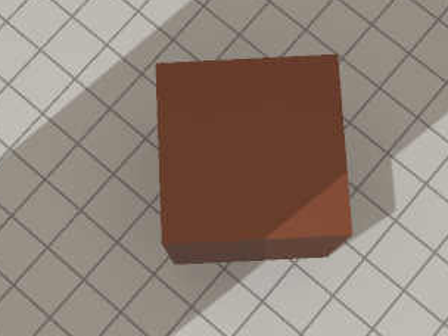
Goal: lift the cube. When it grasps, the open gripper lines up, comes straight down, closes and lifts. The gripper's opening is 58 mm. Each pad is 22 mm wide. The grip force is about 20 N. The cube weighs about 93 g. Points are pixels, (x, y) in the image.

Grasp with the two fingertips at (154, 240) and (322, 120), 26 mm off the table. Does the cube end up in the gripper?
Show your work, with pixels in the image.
Way in: a finger hits the cube at (342, 106).
Answer: No
